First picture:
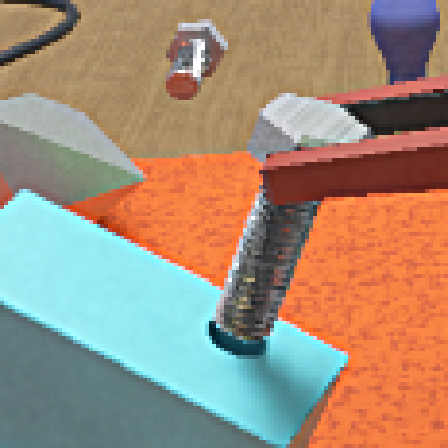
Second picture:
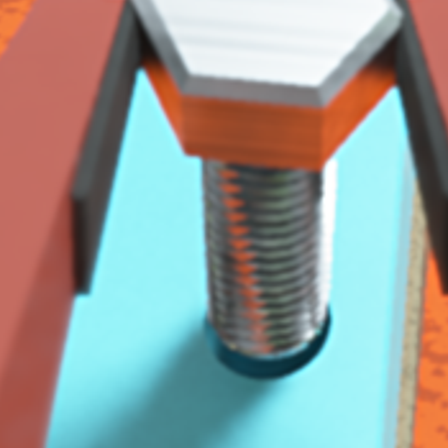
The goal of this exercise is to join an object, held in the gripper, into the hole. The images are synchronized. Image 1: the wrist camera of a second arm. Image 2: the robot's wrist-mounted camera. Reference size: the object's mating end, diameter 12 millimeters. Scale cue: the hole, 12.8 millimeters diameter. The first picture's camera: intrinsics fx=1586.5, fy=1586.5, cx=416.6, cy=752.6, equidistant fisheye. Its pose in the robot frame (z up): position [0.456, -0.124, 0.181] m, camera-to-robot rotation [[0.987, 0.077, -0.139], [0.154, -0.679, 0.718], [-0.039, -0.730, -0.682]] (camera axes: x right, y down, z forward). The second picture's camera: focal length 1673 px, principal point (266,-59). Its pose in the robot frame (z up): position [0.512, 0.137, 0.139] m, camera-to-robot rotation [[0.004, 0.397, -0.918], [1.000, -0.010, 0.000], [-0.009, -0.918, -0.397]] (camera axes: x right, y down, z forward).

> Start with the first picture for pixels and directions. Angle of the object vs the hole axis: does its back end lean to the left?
yes
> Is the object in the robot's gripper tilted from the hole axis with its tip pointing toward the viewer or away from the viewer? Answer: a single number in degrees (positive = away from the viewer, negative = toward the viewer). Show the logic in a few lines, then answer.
If it were straight, the object would be seen about 55° from end-on
It's seen about 59° from end-on
Its back end leans 59 - 55 = 4° away from the viewer, so its tip points toward the viewer
Answer: -4
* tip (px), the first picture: (242,325)
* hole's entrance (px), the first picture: (237,336)
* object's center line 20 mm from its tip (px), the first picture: (274,238)
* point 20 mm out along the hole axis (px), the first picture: (271,255)
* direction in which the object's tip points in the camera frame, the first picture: [-0.36, 0.64, 0.68]
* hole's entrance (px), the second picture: (267,320)
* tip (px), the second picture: (266,306)
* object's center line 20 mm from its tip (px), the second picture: (266,188)
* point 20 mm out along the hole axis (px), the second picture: (253,213)
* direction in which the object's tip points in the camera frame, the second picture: [0.00, 0.69, 0.73]
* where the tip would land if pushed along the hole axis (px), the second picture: (268,320)
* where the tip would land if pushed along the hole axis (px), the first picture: (237,335)
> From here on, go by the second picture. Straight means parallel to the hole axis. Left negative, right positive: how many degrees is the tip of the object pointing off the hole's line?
-4°
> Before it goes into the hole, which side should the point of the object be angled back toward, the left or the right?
It should be angled back toward the right.
